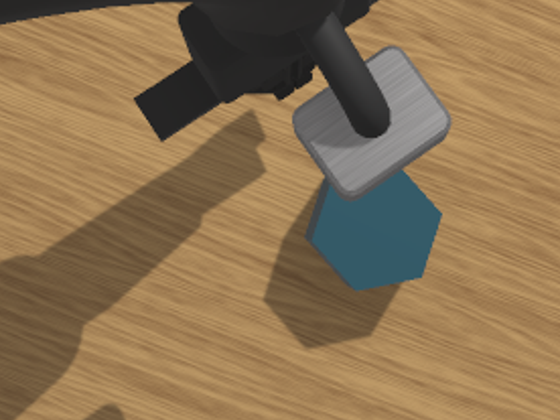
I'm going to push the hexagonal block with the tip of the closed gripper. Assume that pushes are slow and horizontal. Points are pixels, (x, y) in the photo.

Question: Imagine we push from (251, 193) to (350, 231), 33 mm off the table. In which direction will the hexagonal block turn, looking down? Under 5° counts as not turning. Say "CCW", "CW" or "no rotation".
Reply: CCW

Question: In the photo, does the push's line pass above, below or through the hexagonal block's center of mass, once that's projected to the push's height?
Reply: Below it

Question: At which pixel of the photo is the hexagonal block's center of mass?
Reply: (371, 226)

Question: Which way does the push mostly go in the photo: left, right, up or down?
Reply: right
